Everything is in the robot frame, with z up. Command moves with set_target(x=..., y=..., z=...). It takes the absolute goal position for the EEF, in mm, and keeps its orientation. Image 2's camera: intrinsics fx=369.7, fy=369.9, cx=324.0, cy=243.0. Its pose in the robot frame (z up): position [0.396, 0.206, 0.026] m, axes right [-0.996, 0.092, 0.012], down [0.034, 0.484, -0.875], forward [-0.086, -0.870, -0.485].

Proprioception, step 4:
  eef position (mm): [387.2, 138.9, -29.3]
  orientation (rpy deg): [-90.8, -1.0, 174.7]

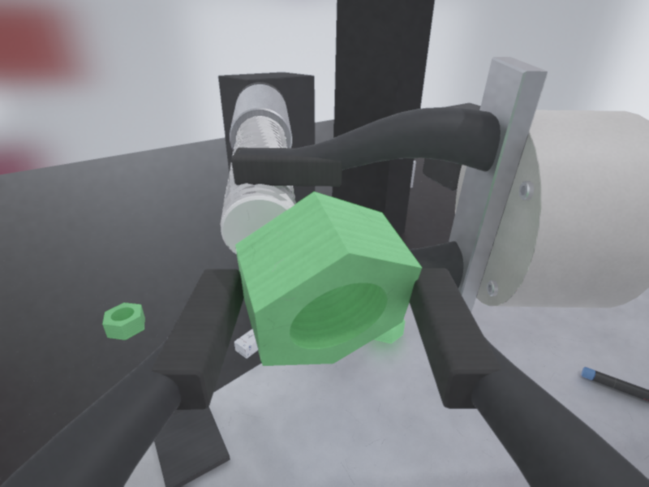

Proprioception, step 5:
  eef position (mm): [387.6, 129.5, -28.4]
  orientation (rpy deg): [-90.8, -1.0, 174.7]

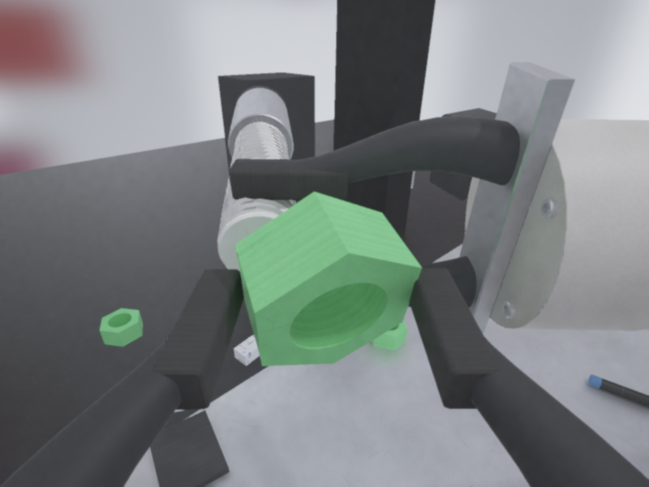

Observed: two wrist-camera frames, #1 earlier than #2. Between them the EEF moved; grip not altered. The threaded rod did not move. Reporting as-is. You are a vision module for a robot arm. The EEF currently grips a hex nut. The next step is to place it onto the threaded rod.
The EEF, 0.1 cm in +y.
set_target(x=387.6, y=130.5, z=-28.4)

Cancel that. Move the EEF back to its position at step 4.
set_target(x=387.2, y=138.9, z=-29.3)

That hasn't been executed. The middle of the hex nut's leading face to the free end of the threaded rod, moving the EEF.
set_target(x=401.7, y=123.7, z=-28.8)
